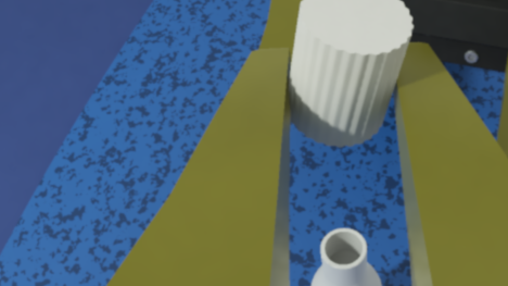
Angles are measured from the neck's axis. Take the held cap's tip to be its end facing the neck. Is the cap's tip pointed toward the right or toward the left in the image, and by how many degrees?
Toward the left, 11°

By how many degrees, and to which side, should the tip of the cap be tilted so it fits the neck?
11° to the right

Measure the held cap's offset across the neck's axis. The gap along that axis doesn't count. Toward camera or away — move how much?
2 mm toward the camera.

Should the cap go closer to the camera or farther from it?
Closer

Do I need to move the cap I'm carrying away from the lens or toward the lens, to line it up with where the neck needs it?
I need to move it toward the lens.
